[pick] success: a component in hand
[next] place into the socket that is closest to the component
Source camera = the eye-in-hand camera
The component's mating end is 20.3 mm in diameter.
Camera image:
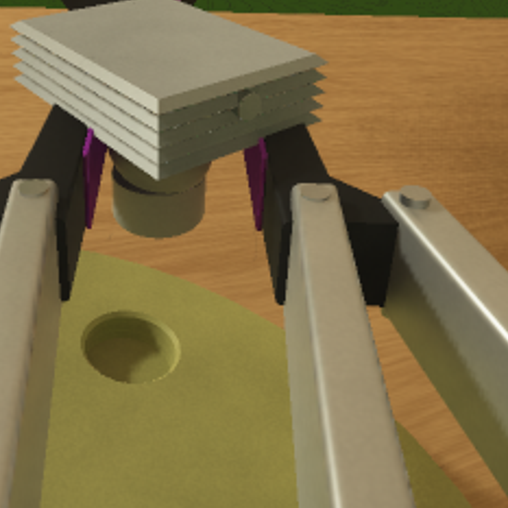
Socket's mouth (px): (130, 345)
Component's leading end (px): (158, 213)
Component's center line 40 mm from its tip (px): (159, 41)
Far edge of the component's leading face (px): (162, 190)
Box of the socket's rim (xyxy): [85, 313, 176, 380]
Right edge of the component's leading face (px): (202, 215)
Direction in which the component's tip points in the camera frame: [-0.01, 0.90, 0.43]
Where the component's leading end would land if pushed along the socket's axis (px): (138, 325)
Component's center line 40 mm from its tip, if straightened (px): (189, 43)
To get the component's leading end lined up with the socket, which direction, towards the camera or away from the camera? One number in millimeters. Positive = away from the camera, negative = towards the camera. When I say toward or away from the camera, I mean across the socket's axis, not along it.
-7.0
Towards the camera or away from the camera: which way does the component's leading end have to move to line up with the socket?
Towards
